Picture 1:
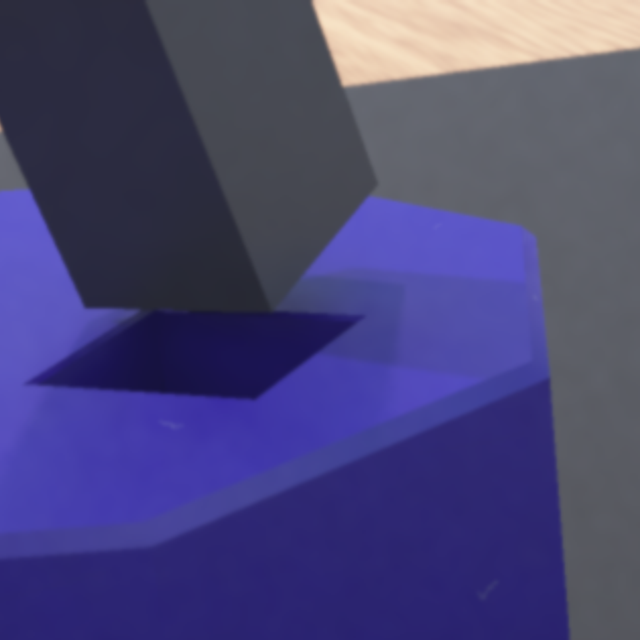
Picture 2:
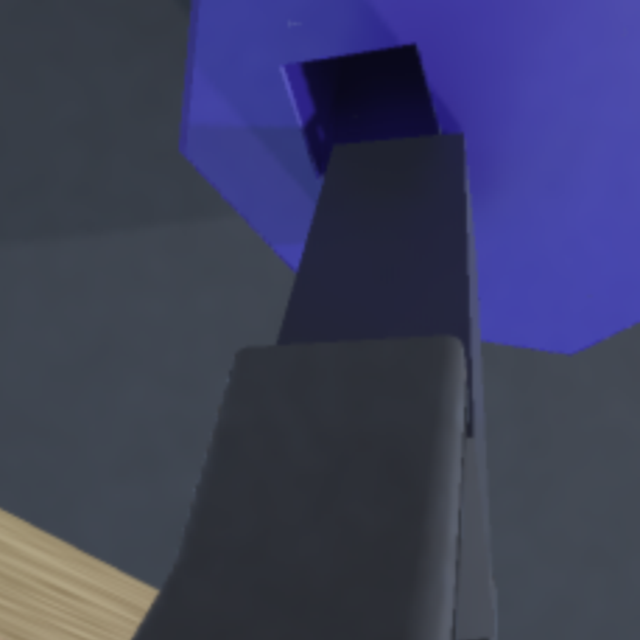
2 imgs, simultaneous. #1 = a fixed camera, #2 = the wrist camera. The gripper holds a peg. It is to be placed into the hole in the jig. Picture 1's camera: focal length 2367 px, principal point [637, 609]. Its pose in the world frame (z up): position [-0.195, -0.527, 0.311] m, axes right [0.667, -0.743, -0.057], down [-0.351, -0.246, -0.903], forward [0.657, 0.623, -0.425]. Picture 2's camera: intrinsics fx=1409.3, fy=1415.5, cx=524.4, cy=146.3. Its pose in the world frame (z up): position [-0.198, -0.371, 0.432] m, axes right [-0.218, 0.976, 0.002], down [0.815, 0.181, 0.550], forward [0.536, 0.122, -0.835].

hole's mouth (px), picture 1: [199, 349]
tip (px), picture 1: [233, 245]
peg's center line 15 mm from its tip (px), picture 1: [172, 97]
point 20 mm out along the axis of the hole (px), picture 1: [166, 114]
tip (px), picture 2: [406, 200]
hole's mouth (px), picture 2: [365, 113]
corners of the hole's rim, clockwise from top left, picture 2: [282, 67], [415, 45], [445, 157], [318, 177]
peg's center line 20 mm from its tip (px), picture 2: [401, 244]
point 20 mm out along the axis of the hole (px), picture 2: [352, 188]
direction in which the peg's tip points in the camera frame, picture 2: [-0.05, -0.27, 0.96]
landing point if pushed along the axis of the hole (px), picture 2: [408, 183]
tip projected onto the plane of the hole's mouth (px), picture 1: [239, 296]
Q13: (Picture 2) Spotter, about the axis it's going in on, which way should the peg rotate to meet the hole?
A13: Counterclockwise
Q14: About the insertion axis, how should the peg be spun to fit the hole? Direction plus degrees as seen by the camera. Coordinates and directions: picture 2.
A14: CCW 6.3°
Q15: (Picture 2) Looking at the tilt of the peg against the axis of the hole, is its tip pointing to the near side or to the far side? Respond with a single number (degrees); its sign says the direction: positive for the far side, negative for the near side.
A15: 17.6
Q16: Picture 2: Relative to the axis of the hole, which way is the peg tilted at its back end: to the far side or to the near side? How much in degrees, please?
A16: 17.6° to the near side
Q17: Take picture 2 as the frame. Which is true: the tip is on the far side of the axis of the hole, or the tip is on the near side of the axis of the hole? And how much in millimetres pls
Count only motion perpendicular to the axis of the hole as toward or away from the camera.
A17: 11.8 mm to the far side
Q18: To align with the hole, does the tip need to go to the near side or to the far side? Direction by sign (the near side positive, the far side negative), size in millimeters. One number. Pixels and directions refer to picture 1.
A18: 13.7
